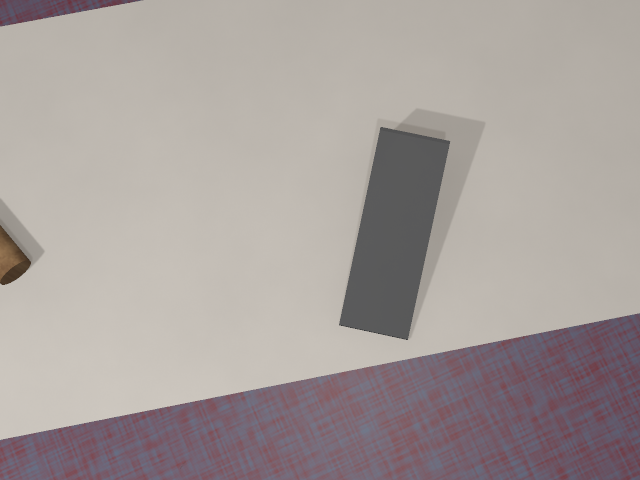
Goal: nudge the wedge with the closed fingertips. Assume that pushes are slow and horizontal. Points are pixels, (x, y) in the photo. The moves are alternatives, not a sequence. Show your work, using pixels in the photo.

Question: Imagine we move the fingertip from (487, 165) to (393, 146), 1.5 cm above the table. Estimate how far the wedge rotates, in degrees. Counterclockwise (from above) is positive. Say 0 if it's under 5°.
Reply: Center of mass: (398, 210)
Looking along the push, its line passes 3.6 cm right of the center of mass.
Pushing on the right turns it counterclockwise.
Answer: 36

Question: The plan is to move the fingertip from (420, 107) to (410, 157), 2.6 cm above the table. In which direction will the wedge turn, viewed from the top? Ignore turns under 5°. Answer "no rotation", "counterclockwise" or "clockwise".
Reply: Center of mass: (398, 210)
The line of the push goes through the center of mass.
That leaves almost no lever to turn it.
Answer: no rotation

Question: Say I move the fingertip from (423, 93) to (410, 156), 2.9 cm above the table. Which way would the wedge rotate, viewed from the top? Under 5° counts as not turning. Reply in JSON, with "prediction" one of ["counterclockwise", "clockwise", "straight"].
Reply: Center of mass: (398, 210)
The line of the push goes through the center of mass.
That leaves almost no lever to turn it.
Answer: {"prediction": "straight"}

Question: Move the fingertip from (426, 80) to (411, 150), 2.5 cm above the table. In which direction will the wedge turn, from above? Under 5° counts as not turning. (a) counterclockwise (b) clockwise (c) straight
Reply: Center of mass: (398, 210)
The line of the push goes through the center of mass.
That leaves almost no lever to turn it.
Answer: c

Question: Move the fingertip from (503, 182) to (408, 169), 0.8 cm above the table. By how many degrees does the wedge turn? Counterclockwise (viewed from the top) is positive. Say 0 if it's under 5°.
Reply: Center of mass: (398, 210)
Looking along the push, its line passes 2.6 cm right of the center of mass.
Pushing on the right turns it counterclockwise.
Answer: 26

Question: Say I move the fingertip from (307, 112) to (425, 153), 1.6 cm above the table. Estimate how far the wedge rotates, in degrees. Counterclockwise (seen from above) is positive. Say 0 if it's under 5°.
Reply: Center of mass: (398, 210)
Looking along the push, its line passes 3.6 cm left of the center of mass.
Pushing on the left turns it clockwise.
Answer: -28
